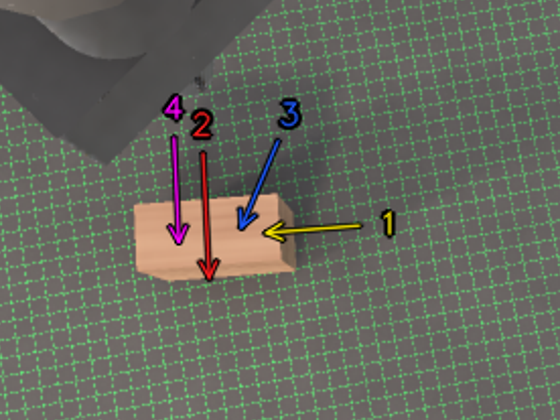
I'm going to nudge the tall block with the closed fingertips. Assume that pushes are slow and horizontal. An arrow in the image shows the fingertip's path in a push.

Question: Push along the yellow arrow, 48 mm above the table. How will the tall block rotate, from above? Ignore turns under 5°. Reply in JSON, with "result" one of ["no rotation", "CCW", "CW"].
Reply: {"result": "no rotation"}
